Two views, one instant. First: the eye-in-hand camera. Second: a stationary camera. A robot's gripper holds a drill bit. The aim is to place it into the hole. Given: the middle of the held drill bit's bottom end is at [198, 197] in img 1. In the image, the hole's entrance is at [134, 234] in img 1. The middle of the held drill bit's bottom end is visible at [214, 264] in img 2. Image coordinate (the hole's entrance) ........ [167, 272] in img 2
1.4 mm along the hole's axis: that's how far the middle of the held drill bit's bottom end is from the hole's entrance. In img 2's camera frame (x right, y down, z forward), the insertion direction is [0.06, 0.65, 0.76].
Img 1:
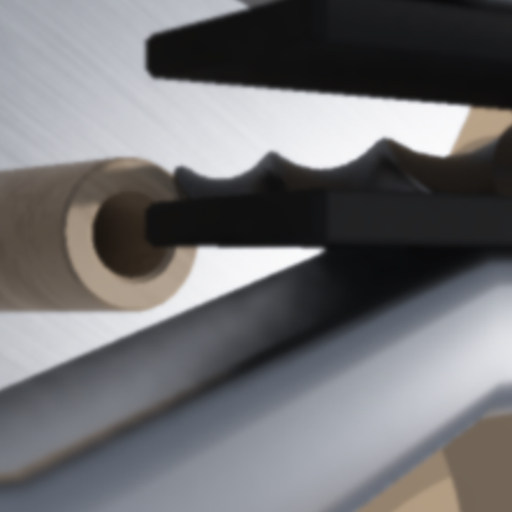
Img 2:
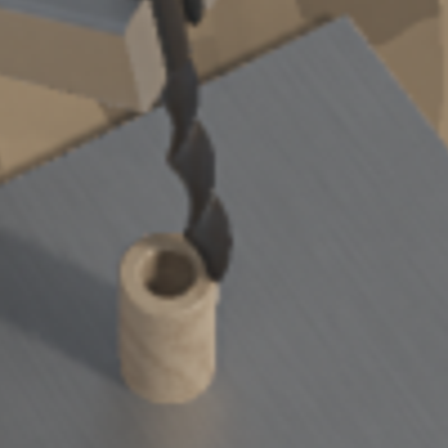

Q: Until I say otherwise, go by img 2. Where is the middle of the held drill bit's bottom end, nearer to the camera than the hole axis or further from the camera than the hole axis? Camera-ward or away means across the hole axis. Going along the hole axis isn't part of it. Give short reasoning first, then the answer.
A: Img 2: leading end at [214, 264], hole at [167, 272]
Img 1: leading end at [198, 197], hole at [134, 234]
Let g be the gap along the axis, d the offset away from img 2's camera, and s the offset to the right in img 2
s ≈ 6.6 mm
In img 2 it looks 1.2 mm out along the axis: 0.52 g + 0.85 d - 0.01 s = 1.2
In img 1 it looks 5.7 mm out along the axis: 0.54 g - 0.32 d + 0.78 s = 5.7
Solving: g = 1.4 mm, d = 0.6 mm
=> Further

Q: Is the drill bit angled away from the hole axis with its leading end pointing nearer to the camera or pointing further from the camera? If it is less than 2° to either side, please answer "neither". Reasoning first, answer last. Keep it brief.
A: If it were straight, the drill bit would be seen about 32° from end-on
It's seen about 35° from end-on
Its back end leans 35 - 32 = 3° further from the camera, so its leading end points nearer to the camera
=> Nearer

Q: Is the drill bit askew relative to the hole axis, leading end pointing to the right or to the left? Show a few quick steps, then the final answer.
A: Leading end at [214, 264]
30 mm back along its center line: [185, 137]
If it were straight, that would be at [215, 146]
The difference has a component of 30.4 px to the left
At about 7.44 px/mm, that's 30.4 / 7.44 = 4.1 mm
Its back end leans asin(4.1 / 30) = 8° that way, so its leading end points to the right
=> Right

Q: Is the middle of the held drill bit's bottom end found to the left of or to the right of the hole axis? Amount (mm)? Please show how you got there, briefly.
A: Leading end at [214, 264], hole at [167, 272]
Gap along the axis ≈ 1.4 mm
Pushed straight in, it lands at [214, 269]
Its miss has a component of 46.7 px to the right
Scale that way ≈ 7.13 px/mm
Offset = 46.7 / 7.13 = 6.5 mm
=> Right, 6.5 mm
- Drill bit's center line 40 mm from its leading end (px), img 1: [457, 175]
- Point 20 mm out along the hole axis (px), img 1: [276, 226]
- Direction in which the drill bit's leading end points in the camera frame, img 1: [-0.67, 0.00, 0.74]
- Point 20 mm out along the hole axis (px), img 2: [166, 195]
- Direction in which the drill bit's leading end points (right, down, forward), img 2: [0.19, 0.68, 0.71]
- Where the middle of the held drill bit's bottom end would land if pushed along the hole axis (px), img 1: [189, 197]

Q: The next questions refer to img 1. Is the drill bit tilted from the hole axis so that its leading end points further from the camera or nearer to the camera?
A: Further

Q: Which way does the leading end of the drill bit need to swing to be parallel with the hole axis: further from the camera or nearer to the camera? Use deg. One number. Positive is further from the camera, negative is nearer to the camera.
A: -8

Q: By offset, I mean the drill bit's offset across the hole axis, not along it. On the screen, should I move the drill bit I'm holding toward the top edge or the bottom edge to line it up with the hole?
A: bottom

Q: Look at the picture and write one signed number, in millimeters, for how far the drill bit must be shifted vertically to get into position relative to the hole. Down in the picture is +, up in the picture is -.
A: +2.9 mm
